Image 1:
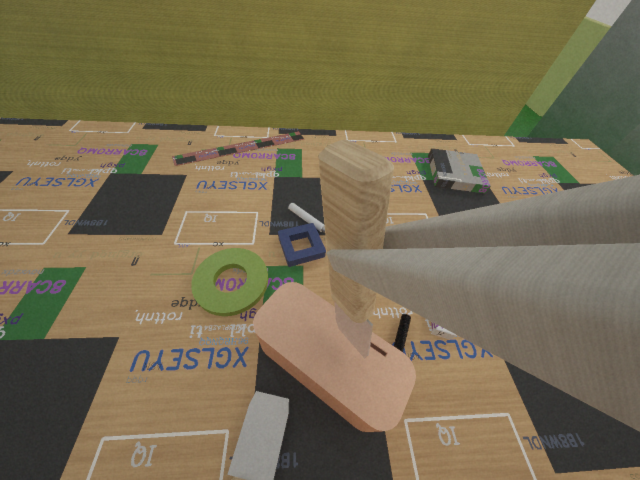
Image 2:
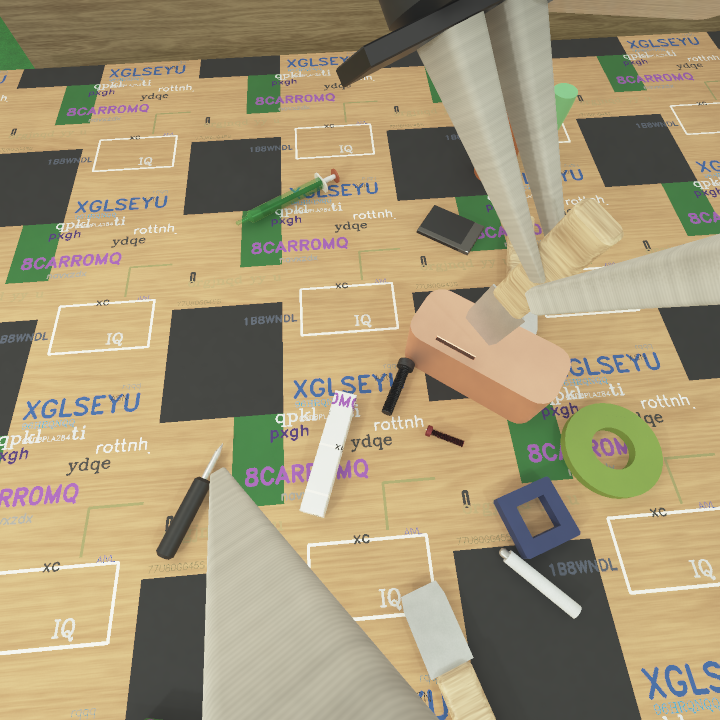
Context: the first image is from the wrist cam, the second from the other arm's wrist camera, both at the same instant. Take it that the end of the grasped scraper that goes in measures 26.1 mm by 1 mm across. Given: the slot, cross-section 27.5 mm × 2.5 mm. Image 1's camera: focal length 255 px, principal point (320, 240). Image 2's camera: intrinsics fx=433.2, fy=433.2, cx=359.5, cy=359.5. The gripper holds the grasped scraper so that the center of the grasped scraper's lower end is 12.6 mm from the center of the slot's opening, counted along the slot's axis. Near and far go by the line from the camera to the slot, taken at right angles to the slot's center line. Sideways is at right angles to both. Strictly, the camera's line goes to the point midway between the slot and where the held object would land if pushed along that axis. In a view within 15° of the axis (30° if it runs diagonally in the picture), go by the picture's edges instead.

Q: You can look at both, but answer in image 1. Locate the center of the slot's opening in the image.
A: (366, 341)

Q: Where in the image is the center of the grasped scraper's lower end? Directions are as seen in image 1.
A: (351, 342)

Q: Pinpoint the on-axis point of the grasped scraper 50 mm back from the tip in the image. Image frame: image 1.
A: (352, 295)

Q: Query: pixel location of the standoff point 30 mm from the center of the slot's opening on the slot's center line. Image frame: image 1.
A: (378, 324)

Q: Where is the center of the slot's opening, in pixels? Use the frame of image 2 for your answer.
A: (455, 347)

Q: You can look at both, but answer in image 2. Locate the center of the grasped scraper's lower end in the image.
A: (477, 331)

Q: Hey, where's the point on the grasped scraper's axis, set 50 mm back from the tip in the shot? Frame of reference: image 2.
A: (516, 296)

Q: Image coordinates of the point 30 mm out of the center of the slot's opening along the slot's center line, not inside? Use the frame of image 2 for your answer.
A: (465, 324)

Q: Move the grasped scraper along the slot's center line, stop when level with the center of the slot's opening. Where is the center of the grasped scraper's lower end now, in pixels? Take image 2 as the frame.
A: (472, 340)

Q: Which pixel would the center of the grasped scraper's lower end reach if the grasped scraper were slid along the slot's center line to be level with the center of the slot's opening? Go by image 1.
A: (348, 348)

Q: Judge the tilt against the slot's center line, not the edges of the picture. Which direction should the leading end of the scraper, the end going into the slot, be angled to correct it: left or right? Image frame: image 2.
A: right

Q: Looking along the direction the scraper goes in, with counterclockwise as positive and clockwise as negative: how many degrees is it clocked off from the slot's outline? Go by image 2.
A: -19°

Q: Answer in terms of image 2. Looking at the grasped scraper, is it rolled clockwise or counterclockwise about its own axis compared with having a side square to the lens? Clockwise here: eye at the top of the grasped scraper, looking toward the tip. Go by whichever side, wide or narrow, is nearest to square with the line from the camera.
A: Clockwise

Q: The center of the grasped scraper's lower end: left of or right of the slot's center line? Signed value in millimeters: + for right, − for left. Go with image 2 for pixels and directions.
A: 8

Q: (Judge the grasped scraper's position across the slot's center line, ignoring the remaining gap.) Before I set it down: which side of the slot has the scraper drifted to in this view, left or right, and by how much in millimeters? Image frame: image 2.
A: Right, 8 millimeters

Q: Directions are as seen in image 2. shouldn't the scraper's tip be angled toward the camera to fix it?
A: yes

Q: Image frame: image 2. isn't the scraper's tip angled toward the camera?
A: no

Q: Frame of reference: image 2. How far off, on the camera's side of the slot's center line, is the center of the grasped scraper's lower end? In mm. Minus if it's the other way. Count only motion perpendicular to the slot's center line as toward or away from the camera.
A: -10

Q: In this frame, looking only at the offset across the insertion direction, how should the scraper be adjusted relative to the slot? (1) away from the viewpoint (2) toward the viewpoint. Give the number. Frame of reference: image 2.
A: 2

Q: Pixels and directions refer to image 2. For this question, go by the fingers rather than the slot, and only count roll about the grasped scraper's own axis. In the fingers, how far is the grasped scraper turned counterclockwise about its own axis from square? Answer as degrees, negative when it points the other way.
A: 0

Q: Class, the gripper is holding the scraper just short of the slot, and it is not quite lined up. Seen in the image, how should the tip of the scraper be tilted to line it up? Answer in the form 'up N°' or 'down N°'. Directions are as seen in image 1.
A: up 7°

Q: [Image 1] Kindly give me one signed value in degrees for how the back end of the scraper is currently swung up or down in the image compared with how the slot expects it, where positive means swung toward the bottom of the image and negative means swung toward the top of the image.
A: -7°
